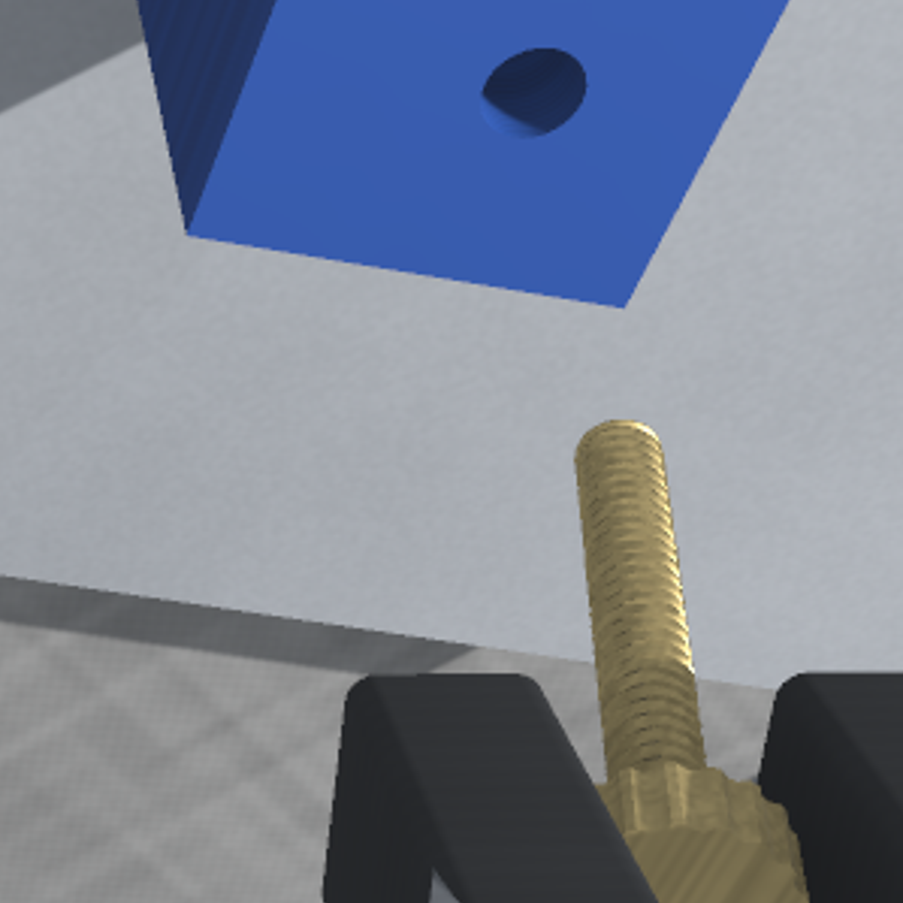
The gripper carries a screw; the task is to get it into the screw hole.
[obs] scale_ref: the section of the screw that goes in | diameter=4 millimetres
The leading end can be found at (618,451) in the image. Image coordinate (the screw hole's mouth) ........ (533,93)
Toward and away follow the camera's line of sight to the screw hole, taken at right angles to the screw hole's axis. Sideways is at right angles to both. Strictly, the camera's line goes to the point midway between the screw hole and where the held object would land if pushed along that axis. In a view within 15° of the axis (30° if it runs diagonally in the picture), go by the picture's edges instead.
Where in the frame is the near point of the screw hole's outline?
(518,53)

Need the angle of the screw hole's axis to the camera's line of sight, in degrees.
36 deg

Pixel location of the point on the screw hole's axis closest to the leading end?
(576,201)

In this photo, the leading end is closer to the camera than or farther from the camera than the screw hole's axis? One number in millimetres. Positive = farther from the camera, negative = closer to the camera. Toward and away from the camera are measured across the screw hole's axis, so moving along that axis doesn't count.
15

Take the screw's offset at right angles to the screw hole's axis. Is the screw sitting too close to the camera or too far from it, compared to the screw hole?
Too far

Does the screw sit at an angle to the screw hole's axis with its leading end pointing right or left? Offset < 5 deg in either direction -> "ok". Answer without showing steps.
Right

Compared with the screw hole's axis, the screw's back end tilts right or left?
Left

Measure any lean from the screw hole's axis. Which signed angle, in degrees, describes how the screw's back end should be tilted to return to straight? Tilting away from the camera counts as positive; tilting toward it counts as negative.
+9°

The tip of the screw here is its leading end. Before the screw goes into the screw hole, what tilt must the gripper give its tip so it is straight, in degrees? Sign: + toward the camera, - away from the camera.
+9°

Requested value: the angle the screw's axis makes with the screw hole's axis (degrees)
11 deg
